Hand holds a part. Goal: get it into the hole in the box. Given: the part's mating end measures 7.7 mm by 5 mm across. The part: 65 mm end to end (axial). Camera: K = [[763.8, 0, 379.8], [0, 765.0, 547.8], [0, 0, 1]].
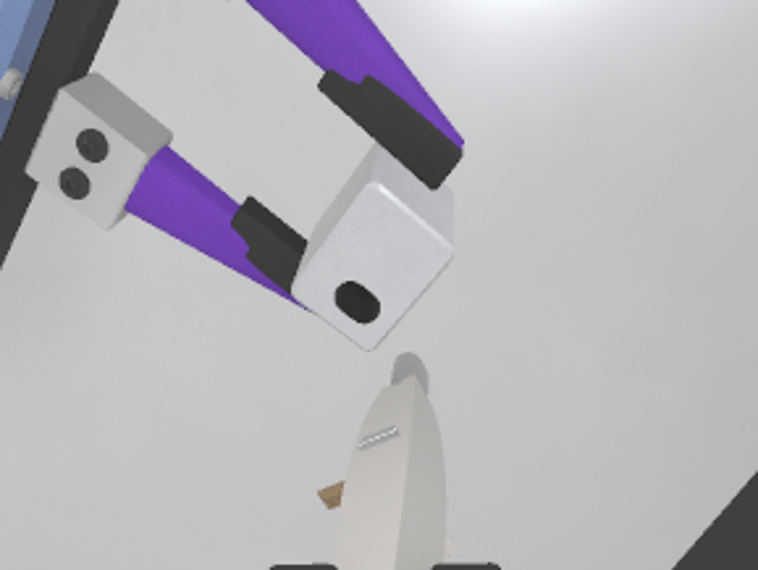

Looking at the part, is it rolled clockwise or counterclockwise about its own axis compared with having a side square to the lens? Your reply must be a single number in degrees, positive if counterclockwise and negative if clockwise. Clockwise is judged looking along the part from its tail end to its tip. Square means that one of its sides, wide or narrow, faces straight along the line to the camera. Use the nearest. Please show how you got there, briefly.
Across its tip, its midline runs from [399, 376] to [424, 365]
Square to the camera, that would run from [397, 369] to [426, 372]
So it's rolled about 33° counterclockwise
So: 33

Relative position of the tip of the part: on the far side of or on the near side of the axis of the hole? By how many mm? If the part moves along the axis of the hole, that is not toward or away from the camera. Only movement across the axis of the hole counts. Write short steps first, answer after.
Tip at [411, 370], hole at [357, 302]
Gap along the axis ≈ 7.0 mm
Pushed straight in, it lands at [413, 351]
Its miss has a component of 39.8 px to the far side
Scale that way ≈ 5.26 px/mm
Offset = 39.8 / 5.26 = 7.6 mm
So: 7.6 mm to the far side

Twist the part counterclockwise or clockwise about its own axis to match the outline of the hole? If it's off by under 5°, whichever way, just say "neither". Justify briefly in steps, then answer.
Across its tip, its midline runs from [399, 376] to [424, 365]
Matched to the hole, that would run from [402, 380] to [421, 360]
So it's rolled about 24° clockwise
So: counterclockwise

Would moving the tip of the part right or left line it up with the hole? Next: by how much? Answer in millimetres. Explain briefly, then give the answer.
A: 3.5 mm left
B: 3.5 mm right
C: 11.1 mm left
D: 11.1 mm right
Tip at [411, 370], hole at [357, 302]
Gap along the axis ≈ 7.0 mm
Pushed straight in, it lands at [413, 351]
Its miss has a component of 62.2 px right
Scale that way ≈ 5.62 px/mm
Offset = 62.2 / 5.62 = 11.1 mm
So: C

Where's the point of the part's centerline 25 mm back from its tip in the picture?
[402, 450]

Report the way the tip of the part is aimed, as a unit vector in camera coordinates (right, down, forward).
[0.09, -0.65, 0.75]

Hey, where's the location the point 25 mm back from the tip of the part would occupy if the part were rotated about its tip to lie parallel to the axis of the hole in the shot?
[405, 452]
